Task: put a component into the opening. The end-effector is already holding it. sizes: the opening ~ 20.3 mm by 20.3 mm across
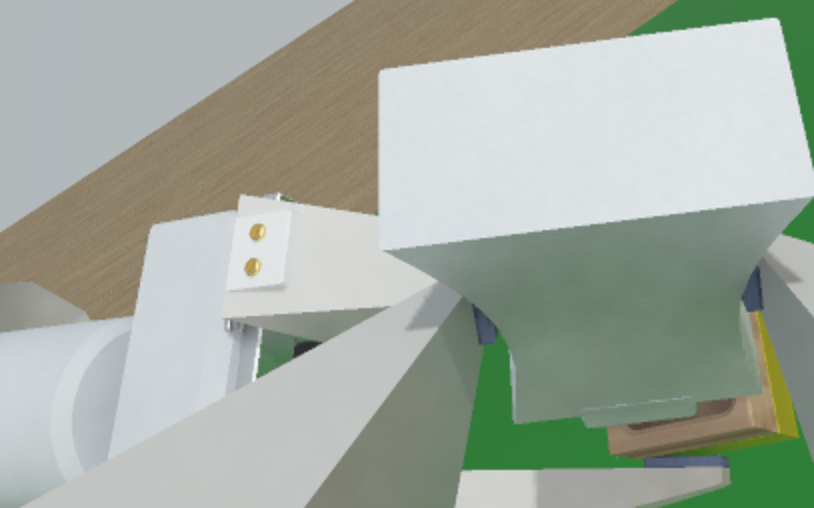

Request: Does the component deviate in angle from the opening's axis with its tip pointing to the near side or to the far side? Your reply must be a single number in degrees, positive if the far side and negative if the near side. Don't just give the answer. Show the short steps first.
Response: Tip at (634, 367)
50 mm back along its center line: (613, 259)
If it were straight, that would be at (449, 310)
The difference has a component of 118.5 px to the near side
At about 6.87 px/mm, that's 118.5 / 6.87 = 17.2 mm
Its tail end leans asin(17.2 / 50) = 20° that way, so its tip points to the far side
Answer: 20
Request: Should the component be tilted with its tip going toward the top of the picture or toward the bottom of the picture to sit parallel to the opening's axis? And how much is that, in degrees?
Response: up, 13°
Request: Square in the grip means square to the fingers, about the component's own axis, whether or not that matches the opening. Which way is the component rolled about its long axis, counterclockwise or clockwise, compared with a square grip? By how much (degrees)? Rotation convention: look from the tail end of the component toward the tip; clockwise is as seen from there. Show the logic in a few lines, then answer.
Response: Across its tip, its midline runs from (582, 374) to (686, 361)
Square in the fingers, that would run from (582, 374) to (686, 361)
So it's rolled about 0°
Answer: 0°
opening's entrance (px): (668, 361)
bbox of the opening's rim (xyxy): [610, 291, 732, 432]
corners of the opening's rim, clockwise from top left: (610, 318), (712, 291), (732, 409), (624, 432)
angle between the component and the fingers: 39°
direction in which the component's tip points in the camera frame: [0.08, 0.46, 0.88]
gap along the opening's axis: 13.3 mm
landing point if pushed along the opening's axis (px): (669, 378)
